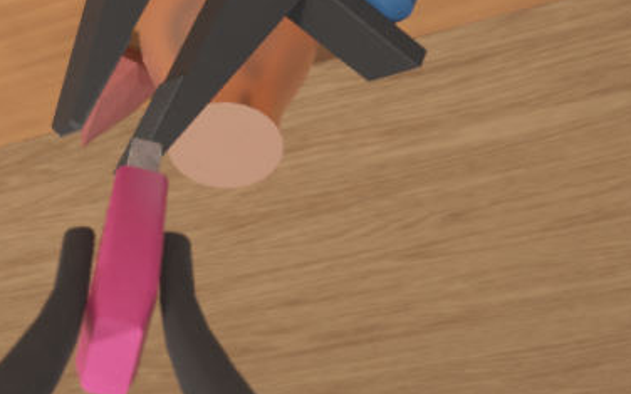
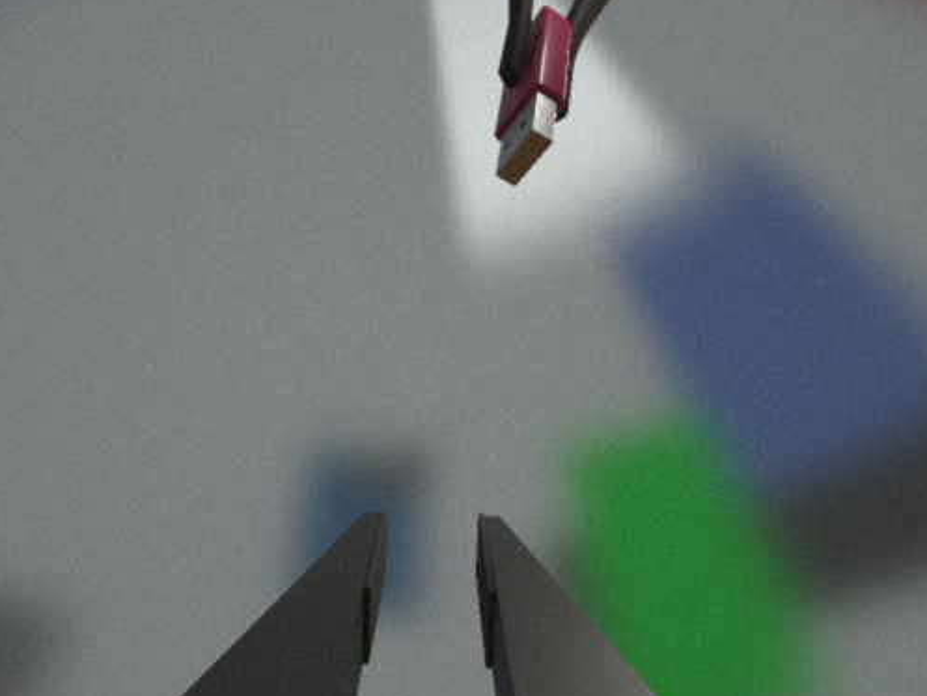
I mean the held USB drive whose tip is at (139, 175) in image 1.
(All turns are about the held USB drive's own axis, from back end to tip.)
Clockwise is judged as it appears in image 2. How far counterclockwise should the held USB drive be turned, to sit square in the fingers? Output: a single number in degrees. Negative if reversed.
-10
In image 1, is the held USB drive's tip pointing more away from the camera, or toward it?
away
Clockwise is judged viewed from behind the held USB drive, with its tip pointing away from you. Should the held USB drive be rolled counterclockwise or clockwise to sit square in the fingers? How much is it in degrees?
10 degrees counterclockwise
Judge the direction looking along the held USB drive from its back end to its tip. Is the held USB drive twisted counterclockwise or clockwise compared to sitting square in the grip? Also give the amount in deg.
10 degrees clockwise
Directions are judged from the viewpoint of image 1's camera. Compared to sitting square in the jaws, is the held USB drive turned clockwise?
yes
